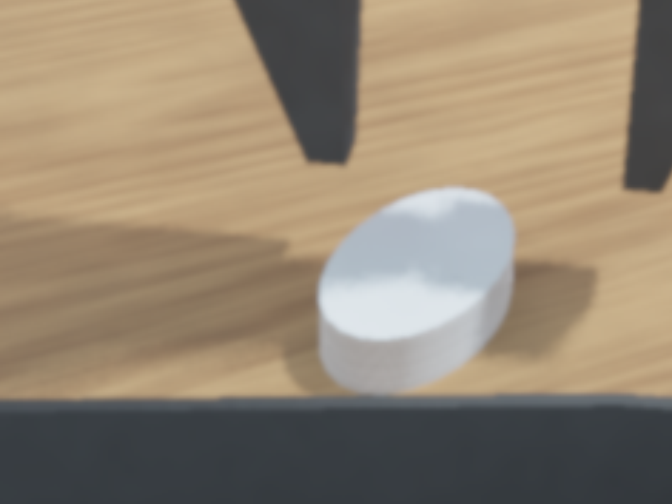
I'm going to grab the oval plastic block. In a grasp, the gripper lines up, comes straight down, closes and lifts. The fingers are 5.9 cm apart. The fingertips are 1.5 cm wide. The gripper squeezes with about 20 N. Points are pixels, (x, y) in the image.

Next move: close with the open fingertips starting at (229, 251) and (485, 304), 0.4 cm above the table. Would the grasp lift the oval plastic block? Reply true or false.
false
